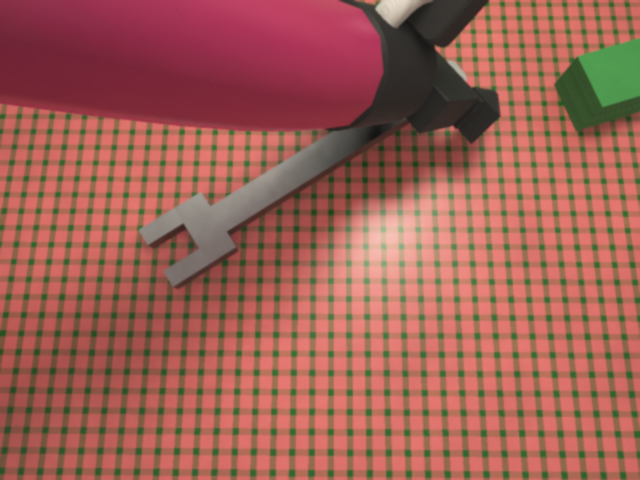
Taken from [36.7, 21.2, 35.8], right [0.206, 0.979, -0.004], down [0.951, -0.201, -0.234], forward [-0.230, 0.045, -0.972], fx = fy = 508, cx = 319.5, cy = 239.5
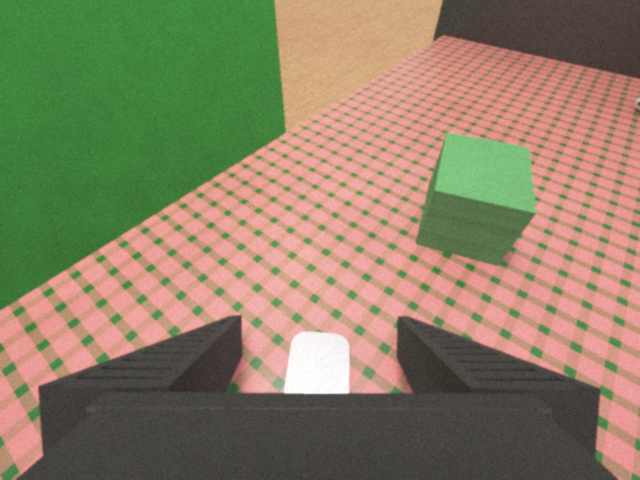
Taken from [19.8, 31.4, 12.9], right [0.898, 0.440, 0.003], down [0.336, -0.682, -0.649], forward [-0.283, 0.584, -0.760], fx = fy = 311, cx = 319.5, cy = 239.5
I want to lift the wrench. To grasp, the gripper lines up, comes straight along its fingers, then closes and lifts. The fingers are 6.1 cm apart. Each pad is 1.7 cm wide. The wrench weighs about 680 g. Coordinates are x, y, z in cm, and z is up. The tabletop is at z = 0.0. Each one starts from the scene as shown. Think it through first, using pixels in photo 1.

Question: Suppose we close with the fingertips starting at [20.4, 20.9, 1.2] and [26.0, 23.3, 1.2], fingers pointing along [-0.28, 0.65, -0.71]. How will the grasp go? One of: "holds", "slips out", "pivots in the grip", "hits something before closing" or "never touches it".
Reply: Open fingertips: [271, 140] and [319, 205]
Their height above the table: 1.2 cm
Way in: clear.
The fingers overlap it by 0.9 cm from their tips.
Width at the pads: 2.2 cm
Once gripped, the pads press on it head-on.
Weight: about 680 g
Center of mass: [301, 171]
The pads can hold that.
Answer: holds

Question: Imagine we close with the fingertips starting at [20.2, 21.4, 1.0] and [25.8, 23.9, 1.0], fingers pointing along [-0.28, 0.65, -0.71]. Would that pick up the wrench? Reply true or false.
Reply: Open fingertips: [278, 137] and [326, 201]
Their height above the table: 1.0 cm
Way in: clear.
The fingers overlap it by 1.2 cm from their tips.
Width at the pads: 2.2 cm
Once gripped, the pads press on it head-on.
Weight: about 680 g
Center of mass: [301, 171]
The pads can hold that.
Answer: true

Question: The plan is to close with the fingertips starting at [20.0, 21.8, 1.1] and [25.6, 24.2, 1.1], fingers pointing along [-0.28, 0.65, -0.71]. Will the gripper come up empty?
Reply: Open fingertips: [282, 134] and [330, 198]
Their height above the table: 1.1 cm
Way in: clear.
The fingers overlap it by 1.1 cm from their tips.
Width at the pads: 2.2 cm
Once gripped, the pads press on it head-on.
Weight: about 680 g
Center of mass: [301, 171]
The pads can hold that.
Answer: No

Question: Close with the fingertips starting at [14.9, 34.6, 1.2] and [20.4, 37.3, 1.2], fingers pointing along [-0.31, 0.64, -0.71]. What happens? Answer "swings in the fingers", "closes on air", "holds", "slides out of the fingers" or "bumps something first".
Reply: Open fingertips: [432, 42] and [485, 98]
Their height above the table: 1.2 cm
Way in: clear.
The fingers overlap it by 1.0 cm from their tips.
Width at the pads: 2.2 cm
Once gripped, the pads press on it head-on.
Weight: about 680 g
Center of mass: [301, 171]
That's more twist than the pads can resist.
Answer: swings in the fingers

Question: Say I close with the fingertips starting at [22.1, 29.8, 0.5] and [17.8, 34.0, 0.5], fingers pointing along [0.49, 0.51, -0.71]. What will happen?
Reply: Open fingertips: [393, 142] and [433, 80]
Their height above the table: 0.5 cm
Way in: a finger hits the wrench at [369, 128].
Answer: A finger hits the wrench on the way in.

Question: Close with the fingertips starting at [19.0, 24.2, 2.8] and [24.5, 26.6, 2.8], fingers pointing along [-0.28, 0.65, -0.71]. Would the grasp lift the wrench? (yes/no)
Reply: Open fingertips: [310, 104] and [361, 169]
Their height above the table: 2.8 cm
Way in: clear.
Between the pads: nothing. They close 1.2 cm to the side of it.
Answer: no

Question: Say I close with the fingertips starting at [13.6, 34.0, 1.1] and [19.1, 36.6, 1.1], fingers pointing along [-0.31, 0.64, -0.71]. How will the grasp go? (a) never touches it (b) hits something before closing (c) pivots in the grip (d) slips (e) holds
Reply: Open fingertips: [420, 30] and [472, 85]
Their height above the table: 1.1 cm
Way in: clear.
The fingers overlap it by 1.1 cm from their tips.
Width at the pads: 2.1 cm
Once gripped, the pads press on it head-on.
Weight: about 680 g
Center of mass: [301, 171]
That's more twist than the pads can resist.
Answer: c
